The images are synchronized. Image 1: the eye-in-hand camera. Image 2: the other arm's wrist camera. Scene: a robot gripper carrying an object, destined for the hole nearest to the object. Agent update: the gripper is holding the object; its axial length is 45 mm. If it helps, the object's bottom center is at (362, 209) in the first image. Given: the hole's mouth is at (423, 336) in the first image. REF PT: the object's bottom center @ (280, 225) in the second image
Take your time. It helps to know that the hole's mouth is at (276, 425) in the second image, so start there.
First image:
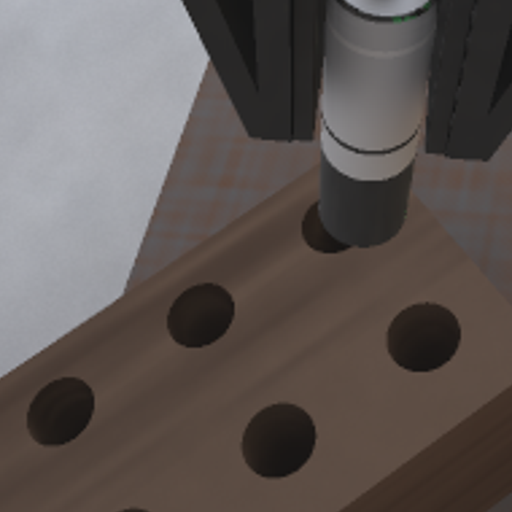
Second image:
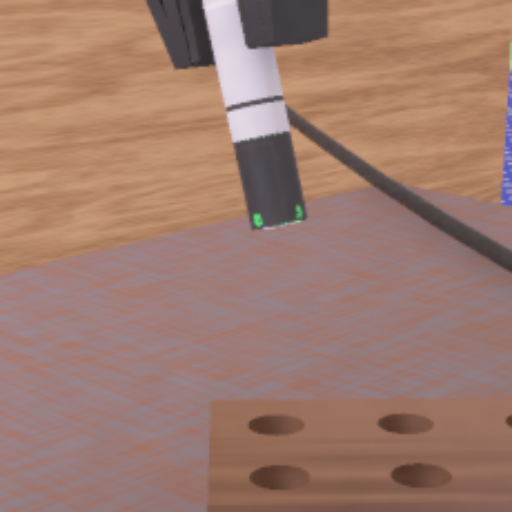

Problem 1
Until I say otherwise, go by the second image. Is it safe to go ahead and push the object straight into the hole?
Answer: No. Tilt the object's upper end 12 degrees right and 12 degrees toward the camera, pivoting on its bottom. Move the object 0.8 mm left and 2.1 mm toward the camera. Then guide it straight in.
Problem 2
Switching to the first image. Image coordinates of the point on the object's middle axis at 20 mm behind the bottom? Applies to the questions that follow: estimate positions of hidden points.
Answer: (371, 118)
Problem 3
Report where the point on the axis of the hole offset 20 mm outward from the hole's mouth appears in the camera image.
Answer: (392, 267)
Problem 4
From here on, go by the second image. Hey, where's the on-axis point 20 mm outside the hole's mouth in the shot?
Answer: (275, 324)
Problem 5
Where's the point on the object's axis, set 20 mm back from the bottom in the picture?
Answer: (256, 113)
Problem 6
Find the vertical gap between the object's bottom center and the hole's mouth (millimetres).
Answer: 38.0
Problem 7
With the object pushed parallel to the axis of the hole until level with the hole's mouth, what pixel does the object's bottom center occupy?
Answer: (280, 421)
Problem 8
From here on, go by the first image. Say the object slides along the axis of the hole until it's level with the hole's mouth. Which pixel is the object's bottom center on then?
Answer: (426, 350)
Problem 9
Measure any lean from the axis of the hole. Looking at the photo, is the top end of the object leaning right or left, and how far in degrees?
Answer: Right, 14°
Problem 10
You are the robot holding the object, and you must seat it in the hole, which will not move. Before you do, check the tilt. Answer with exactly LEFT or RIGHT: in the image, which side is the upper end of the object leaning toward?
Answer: RIGHT
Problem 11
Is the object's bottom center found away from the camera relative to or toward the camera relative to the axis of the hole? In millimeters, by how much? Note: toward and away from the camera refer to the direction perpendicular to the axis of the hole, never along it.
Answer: 2.2 mm toward
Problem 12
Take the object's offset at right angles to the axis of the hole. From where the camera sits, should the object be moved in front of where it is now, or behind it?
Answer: behind
